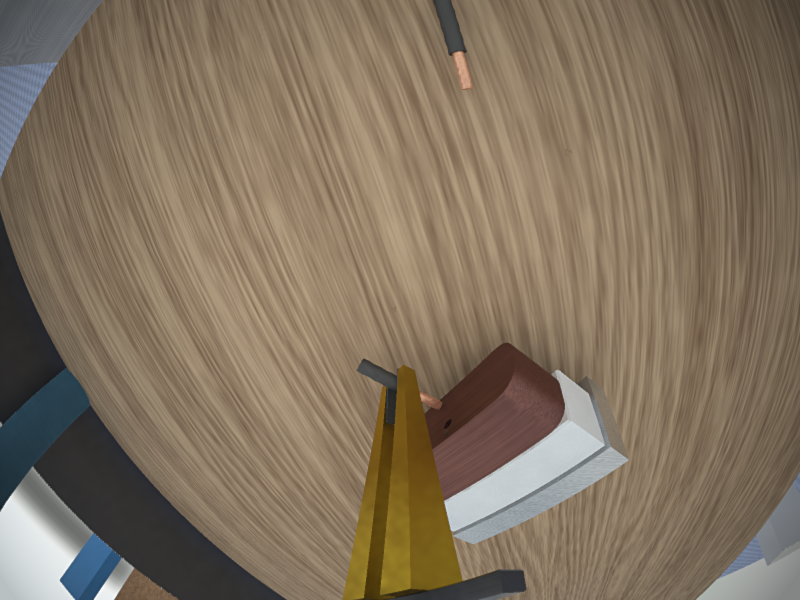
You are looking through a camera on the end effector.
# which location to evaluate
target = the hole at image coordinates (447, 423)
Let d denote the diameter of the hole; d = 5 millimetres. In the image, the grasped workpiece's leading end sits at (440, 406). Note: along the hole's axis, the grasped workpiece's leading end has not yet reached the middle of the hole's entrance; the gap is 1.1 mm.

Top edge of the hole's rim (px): (450, 419)
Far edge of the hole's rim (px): (445, 422)
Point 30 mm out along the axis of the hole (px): (390, 387)
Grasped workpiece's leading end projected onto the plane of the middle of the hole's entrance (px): (442, 407)
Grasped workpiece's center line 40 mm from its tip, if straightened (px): (370, 359)
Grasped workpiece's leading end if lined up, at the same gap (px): (445, 422)
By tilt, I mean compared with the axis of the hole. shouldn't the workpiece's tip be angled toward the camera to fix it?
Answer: no
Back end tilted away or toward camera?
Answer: away
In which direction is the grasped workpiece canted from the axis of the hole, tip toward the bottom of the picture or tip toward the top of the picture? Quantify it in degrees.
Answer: Up, 5.8°
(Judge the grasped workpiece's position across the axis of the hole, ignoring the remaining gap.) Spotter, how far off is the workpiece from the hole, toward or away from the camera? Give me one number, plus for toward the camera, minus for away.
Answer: -16.7 mm
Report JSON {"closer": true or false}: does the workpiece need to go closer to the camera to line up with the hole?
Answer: {"closer": true}
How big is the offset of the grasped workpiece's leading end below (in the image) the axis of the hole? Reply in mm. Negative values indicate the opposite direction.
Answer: -5.1
